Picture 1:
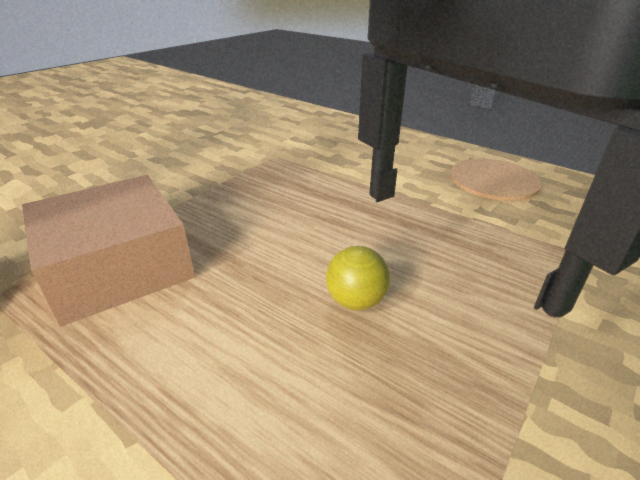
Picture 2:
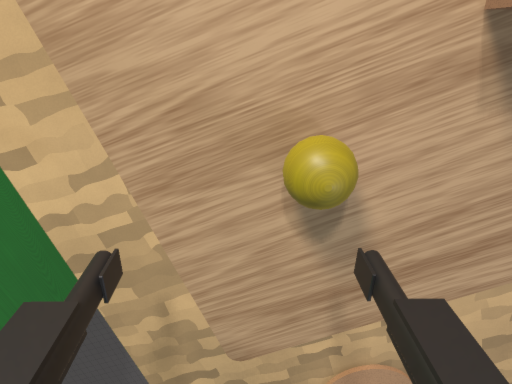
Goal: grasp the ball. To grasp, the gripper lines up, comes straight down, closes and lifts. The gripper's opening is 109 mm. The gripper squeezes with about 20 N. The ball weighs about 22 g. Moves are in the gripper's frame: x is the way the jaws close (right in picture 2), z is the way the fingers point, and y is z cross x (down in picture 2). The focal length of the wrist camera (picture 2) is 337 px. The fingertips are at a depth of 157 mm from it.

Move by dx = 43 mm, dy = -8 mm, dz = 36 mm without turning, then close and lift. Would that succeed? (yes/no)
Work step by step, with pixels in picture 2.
Open fingertips: (218, 209) and (412, 210)
Their height above the table: 29 mm
Way in: clear.
The fingers overlap it by 8 mm from their tips.
They meet a corner or a slope.
That's too steep for friction to hold.
Answer: no
